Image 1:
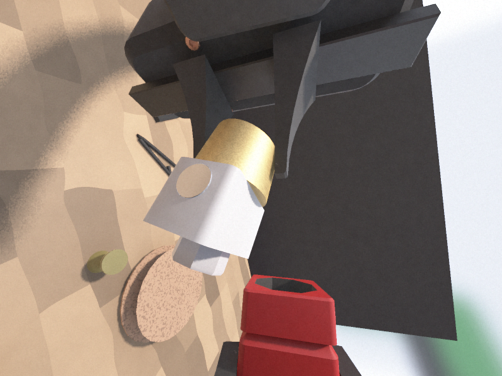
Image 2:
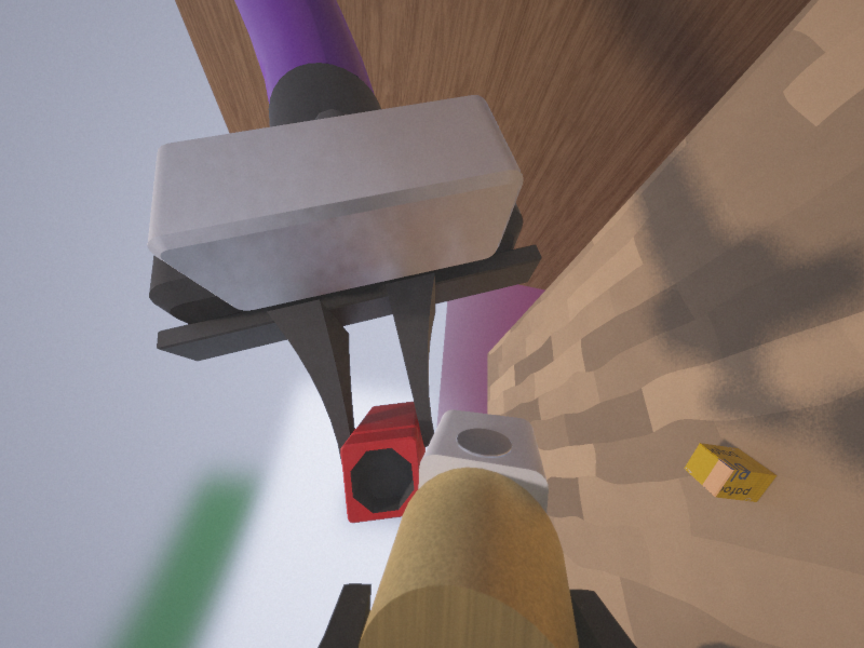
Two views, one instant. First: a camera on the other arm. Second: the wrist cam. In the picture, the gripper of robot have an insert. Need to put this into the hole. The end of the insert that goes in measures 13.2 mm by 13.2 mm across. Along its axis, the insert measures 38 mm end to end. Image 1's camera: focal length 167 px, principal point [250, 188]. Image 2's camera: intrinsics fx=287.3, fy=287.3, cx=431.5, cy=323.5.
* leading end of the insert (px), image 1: [196, 265]
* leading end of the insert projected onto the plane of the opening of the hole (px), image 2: [482, 466]
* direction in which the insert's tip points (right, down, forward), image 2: [0.22, -0.09, 0.97]

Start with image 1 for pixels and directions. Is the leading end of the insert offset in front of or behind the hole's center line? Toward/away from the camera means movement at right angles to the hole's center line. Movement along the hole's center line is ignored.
behind

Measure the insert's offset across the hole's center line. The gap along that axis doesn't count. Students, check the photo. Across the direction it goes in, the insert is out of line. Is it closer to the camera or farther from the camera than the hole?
Farther
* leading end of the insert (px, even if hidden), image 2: [483, 471]
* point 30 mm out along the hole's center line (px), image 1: [285, 167]
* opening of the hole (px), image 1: [284, 283]

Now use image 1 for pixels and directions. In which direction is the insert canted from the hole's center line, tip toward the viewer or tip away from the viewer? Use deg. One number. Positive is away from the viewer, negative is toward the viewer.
-3

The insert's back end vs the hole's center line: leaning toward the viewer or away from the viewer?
away
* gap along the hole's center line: 2.0 mm
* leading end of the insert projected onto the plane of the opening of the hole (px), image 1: [194, 274]
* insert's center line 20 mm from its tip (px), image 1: [226, 196]

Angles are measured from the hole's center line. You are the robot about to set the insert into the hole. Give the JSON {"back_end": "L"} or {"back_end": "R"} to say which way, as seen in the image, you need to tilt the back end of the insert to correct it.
{"back_end": "L"}
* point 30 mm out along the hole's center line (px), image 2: [342, 612]
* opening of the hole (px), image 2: [382, 480]
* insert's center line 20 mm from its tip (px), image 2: [477, 550]
